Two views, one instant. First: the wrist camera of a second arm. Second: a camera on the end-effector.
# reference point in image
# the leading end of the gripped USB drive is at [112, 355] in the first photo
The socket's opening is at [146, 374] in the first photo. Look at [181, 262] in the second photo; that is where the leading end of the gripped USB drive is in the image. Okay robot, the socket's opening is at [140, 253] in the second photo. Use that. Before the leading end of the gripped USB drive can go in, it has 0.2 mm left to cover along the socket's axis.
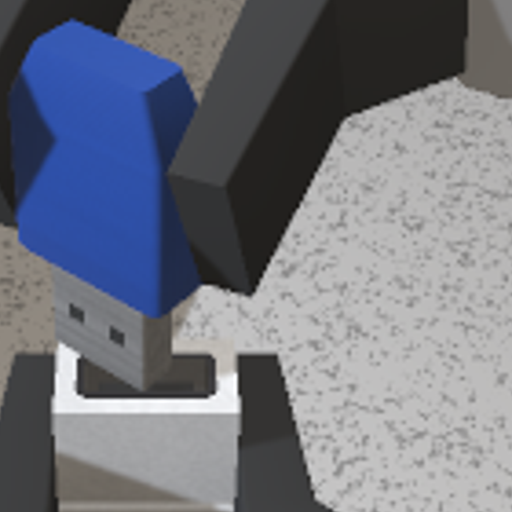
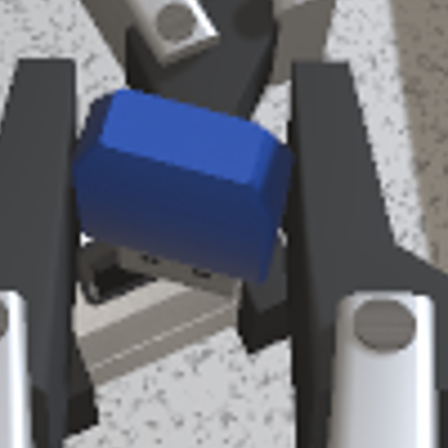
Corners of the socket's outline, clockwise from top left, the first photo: [85, 358], [207, 358], [208, 392], [83, 392]
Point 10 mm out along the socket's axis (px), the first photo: [146, 299]
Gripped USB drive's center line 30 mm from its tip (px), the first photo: [107, 107]
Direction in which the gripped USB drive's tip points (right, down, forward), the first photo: [0.00, 0.79, 0.61]
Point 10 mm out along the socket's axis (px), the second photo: [138, 221]
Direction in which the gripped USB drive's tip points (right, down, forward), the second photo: [0.00, 0.51, 0.86]
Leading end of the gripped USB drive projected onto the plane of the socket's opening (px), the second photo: [181, 263]
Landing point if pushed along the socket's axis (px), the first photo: [112, 356]
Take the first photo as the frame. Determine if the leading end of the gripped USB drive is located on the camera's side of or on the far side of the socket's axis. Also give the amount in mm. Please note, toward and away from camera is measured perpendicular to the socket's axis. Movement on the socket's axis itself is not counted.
Far side, 3 mm
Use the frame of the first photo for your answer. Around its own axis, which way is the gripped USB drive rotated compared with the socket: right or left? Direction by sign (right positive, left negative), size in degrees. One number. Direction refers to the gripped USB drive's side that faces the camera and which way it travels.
-40
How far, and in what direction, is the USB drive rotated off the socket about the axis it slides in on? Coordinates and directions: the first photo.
40 degrees clockwise
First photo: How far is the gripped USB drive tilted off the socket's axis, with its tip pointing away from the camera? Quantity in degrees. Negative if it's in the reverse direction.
0
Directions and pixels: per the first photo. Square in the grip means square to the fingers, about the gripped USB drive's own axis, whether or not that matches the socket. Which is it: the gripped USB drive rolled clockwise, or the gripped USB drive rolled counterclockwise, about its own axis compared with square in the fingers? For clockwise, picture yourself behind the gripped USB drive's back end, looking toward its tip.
Clockwise
